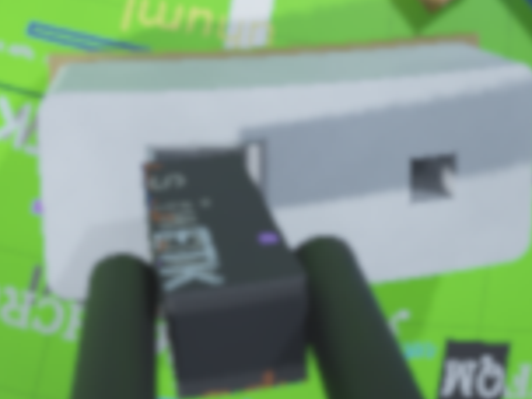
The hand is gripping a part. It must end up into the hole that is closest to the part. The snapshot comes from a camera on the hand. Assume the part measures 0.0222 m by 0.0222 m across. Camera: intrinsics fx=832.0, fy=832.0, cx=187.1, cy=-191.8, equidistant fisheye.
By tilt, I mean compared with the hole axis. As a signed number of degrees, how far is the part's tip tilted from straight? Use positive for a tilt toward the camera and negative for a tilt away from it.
+5.0°
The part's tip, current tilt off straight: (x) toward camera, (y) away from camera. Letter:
x
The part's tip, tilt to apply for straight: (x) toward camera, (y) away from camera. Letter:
y
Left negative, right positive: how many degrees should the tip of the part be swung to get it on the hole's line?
2.6°
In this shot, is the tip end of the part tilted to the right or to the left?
It's tilted to the left.
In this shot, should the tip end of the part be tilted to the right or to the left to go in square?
It should be tilted to the right.
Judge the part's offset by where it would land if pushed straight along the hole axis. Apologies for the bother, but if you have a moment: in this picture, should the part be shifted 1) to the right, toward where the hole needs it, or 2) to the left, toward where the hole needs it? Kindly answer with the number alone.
1
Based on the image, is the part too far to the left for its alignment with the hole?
Yes
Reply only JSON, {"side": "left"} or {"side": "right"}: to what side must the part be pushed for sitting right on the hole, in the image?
{"side": "right"}
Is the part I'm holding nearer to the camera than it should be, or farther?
It's nearer than it should be.
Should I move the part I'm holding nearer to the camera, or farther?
I should move it farther.
